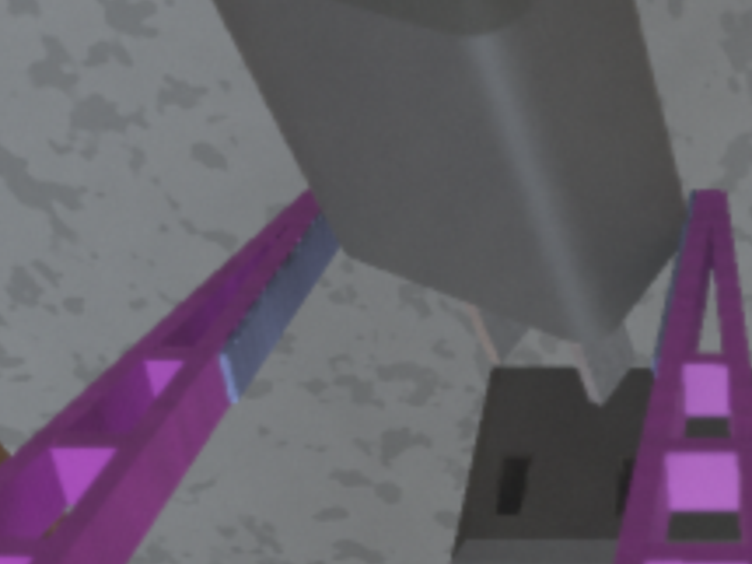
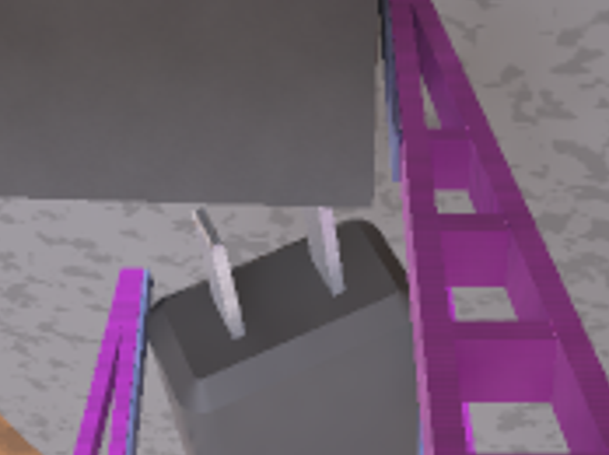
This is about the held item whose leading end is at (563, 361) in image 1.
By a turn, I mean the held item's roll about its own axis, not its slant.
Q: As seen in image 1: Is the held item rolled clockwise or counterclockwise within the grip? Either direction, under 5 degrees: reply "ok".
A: Clockwise
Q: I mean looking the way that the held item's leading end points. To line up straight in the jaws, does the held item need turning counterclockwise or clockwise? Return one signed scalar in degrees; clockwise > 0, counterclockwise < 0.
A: -27
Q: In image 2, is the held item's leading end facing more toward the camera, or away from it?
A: Toward
